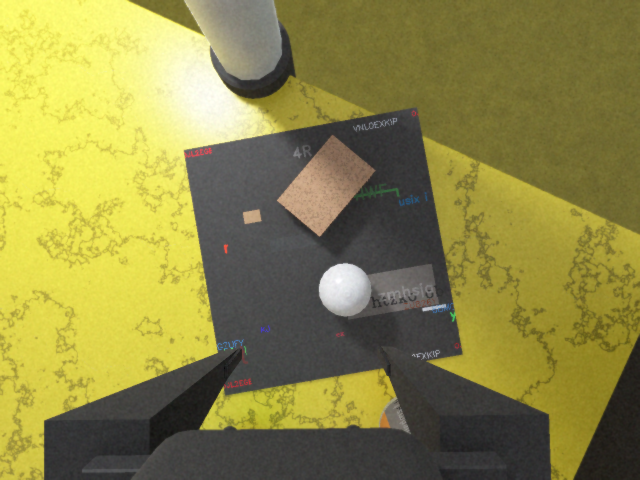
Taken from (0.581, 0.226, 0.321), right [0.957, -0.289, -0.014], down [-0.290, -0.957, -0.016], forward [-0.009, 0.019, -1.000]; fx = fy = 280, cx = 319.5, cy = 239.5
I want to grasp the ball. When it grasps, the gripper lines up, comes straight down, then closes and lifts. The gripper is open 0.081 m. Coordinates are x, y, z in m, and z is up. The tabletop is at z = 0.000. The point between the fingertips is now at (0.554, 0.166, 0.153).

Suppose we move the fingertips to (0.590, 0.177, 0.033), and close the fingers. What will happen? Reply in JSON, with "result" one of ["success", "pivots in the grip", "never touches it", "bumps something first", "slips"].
{"result": "success"}

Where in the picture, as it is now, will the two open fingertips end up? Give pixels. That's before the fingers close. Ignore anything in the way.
(306, 287) and (385, 286)

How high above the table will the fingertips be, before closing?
0.033 m
